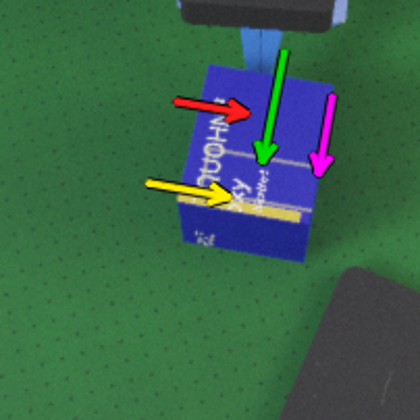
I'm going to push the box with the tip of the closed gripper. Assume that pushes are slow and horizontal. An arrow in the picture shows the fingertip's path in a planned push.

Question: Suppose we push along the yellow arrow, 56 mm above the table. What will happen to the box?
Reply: It slides, and turns counterclockwise by about 20° (seen from above).
